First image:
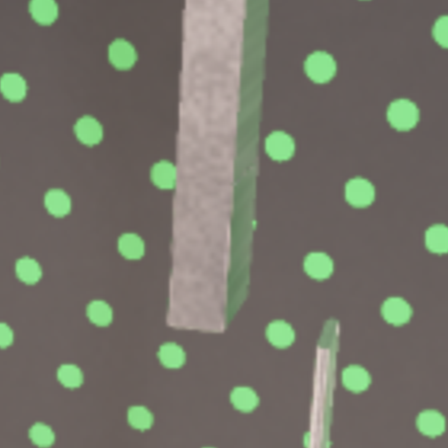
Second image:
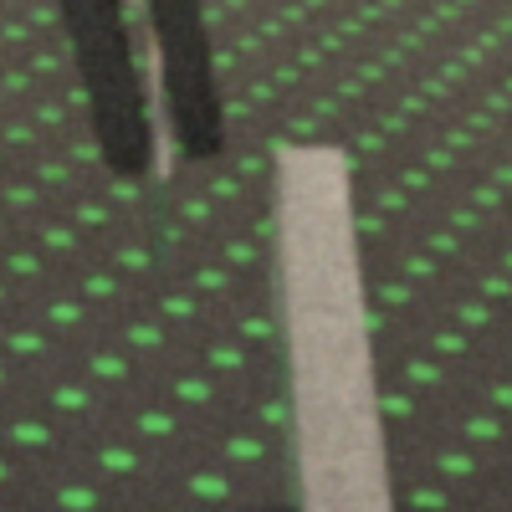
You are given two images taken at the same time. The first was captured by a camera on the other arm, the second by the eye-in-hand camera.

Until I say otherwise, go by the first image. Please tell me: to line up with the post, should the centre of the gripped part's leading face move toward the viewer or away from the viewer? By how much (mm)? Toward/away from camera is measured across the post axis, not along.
1 mm toward
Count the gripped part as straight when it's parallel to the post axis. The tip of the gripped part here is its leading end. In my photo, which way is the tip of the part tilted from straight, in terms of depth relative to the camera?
Toward the camera
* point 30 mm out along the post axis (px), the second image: [161, 411]
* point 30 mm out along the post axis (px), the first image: [355, 21]
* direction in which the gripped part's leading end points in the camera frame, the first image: [-0.06, 0.93, 0.37]
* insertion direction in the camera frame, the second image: [0.00, -0.51, 0.86]
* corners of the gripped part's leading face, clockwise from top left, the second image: [273, 146], [342, 146], [337, 284], [269, 284]
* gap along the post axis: 1 mm
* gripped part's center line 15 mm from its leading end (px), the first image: [218, 159]
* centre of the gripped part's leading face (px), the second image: [305, 216]
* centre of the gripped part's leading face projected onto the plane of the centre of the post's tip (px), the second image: [304, 209]
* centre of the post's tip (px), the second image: [160, 223]
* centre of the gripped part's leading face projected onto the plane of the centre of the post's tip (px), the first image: [208, 323]
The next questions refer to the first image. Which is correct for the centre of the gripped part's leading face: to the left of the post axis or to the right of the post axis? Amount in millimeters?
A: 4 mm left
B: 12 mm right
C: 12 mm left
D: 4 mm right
C
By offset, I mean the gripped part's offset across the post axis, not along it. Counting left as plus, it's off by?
12 mm
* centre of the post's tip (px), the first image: [328, 333]
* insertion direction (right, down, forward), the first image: [-0.05, 0.91, 0.40]
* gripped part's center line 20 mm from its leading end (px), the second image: [318, 345]
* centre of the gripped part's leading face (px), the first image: [208, 311]
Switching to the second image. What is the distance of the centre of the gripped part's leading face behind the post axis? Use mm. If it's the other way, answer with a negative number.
0
